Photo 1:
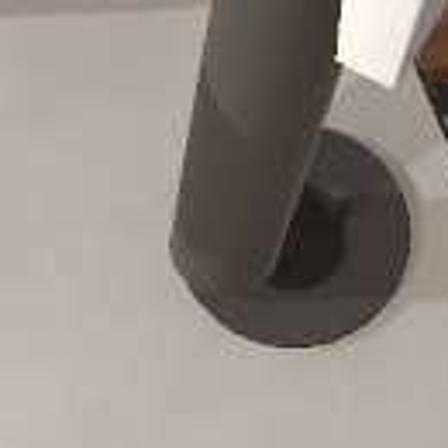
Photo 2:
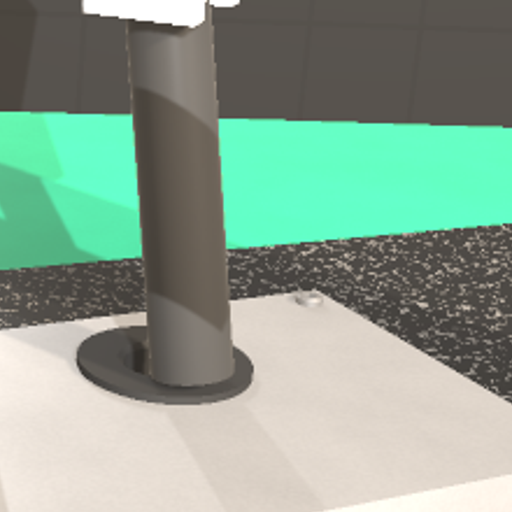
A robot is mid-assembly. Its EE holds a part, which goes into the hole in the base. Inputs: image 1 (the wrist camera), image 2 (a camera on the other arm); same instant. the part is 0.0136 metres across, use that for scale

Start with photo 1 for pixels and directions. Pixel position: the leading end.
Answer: (223,247)

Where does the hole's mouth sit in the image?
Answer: (293,230)

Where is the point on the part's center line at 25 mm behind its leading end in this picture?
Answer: (249,148)

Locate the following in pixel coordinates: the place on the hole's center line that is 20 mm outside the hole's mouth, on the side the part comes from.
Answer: (296,171)

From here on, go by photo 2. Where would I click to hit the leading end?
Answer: (192,373)

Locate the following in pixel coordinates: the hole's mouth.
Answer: (164,359)

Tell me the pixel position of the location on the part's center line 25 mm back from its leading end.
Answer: (182,223)

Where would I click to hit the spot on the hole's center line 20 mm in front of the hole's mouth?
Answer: (174,248)

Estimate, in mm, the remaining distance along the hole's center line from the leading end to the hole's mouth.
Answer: 1 mm

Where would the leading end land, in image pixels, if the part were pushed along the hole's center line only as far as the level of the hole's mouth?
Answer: (191,381)

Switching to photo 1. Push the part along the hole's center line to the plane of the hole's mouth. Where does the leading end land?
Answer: (224,251)

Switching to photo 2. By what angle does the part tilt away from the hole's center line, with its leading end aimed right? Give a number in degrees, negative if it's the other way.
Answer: 9

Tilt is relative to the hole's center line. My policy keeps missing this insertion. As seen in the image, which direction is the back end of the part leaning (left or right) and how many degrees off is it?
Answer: Left, 9 degrees

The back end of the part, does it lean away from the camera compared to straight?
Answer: Yes

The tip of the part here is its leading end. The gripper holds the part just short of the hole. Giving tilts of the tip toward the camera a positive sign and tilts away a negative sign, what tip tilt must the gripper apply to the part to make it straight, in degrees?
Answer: -6°

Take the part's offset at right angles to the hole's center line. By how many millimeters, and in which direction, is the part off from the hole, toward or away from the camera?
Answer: 8 mm toward the camera

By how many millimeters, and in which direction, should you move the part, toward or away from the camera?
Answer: 8 mm away from the camera

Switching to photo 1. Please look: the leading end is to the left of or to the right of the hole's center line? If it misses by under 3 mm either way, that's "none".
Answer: left
